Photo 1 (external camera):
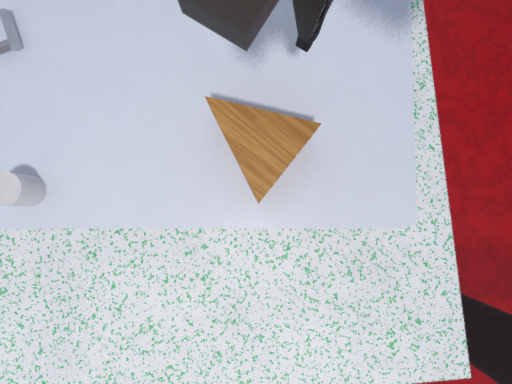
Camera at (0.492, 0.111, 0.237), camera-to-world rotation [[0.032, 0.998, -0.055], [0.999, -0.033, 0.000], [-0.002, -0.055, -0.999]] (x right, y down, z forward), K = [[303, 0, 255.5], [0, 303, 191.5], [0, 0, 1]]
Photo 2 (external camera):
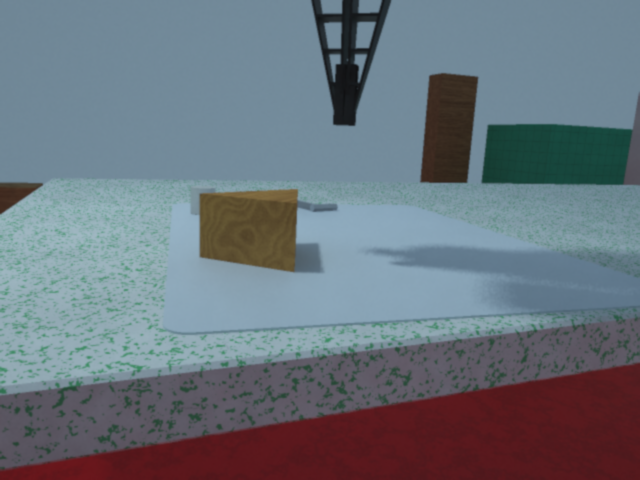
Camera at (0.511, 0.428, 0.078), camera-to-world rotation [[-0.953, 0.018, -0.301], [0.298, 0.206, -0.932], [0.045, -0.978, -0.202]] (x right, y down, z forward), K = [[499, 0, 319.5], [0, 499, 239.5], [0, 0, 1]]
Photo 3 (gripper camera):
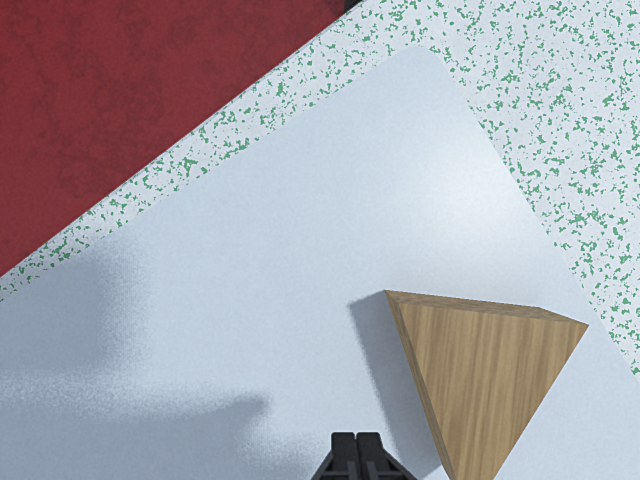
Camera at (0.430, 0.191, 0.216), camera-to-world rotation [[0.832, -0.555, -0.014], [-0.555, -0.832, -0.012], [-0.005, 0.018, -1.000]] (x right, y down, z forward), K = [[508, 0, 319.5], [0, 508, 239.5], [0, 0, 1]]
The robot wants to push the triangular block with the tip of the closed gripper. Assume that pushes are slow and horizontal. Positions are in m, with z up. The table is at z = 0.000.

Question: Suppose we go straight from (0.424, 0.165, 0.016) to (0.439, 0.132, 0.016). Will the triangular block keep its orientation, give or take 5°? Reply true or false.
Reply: false
